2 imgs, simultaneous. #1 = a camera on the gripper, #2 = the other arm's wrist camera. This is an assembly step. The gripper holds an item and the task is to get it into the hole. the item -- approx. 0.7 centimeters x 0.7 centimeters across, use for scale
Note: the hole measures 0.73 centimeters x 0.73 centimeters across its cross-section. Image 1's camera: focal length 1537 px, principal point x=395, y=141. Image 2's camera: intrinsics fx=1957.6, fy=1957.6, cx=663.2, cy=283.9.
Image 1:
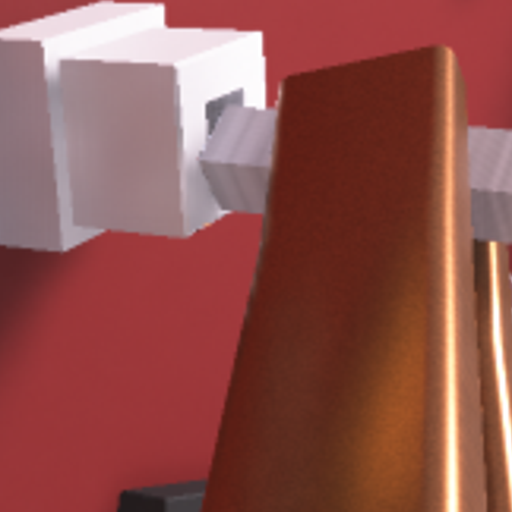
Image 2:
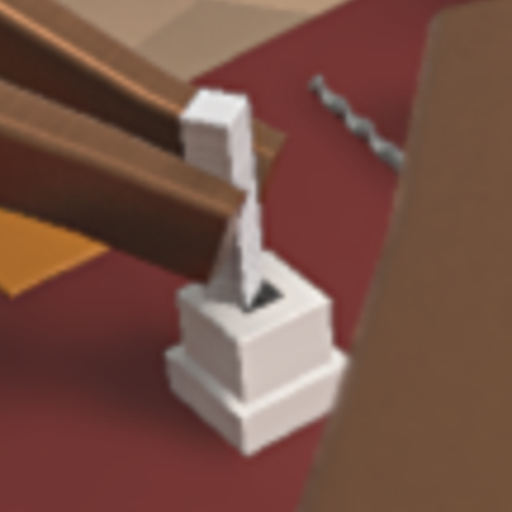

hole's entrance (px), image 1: x=227, y=131
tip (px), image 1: x=220, y=156
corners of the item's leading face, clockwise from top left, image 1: x=223, y=104, x=244, y=154, x=217, y=209, x=194, y=159
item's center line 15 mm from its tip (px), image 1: x=367, y=172
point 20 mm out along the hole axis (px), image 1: x=421, y=146
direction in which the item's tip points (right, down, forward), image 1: [-0.93, -0.09, 0.36]
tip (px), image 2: x=234, y=291
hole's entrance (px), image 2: x=252, y=294
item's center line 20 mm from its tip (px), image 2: x=222, y=187
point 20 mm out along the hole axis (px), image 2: x=243, y=187
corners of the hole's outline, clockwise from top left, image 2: x=219, y=292, x=258, y=273, x=286, y=296, x=246, y=315
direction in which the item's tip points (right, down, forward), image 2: [-0.06, 0.76, 0.65]
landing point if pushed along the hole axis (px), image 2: x=234, y=292
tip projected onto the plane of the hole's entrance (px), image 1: x=217, y=156
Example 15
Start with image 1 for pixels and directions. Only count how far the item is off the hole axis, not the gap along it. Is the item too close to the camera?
Yes.
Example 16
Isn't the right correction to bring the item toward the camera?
No
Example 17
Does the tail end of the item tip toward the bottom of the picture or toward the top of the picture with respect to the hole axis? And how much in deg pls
down, 1.0 degrees
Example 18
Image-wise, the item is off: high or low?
Low
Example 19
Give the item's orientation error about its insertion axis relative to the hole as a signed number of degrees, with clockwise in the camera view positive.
-33.1°
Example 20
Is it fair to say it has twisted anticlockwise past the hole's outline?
Yes
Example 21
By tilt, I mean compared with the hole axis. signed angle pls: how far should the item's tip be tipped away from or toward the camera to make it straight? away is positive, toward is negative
+2.2°
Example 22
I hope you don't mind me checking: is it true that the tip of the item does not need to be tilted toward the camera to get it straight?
Yes
